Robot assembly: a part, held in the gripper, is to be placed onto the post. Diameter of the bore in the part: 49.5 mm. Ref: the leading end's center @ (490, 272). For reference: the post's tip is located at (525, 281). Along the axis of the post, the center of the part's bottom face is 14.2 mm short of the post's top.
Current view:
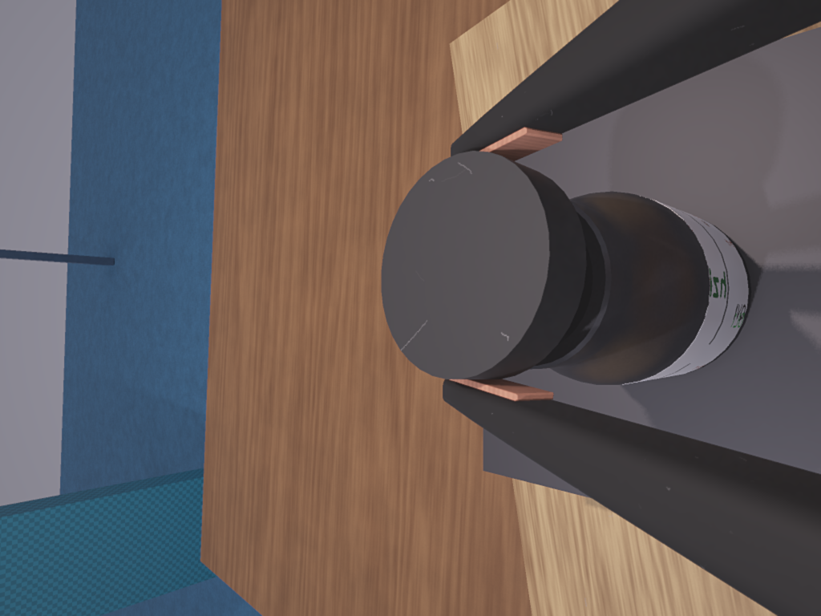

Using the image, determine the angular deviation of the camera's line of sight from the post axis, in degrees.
34°
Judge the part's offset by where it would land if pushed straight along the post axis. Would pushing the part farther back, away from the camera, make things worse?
Yes
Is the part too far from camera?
Yes
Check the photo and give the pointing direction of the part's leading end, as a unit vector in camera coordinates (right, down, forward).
[0.75, 0.09, 0.66]
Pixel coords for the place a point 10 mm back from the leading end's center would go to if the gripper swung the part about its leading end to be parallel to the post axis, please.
(465, 270)
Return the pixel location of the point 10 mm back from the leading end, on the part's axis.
(464, 267)
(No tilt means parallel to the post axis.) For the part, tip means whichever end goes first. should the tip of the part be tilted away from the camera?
yes
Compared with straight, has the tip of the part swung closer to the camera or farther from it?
closer
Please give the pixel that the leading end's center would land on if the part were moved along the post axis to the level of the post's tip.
(522, 276)
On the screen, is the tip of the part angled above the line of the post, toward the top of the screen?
No
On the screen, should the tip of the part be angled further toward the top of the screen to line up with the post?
Yes
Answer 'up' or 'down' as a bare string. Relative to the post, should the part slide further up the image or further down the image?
down
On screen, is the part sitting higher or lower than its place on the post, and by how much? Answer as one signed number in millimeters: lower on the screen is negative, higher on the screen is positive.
+1.4 mm
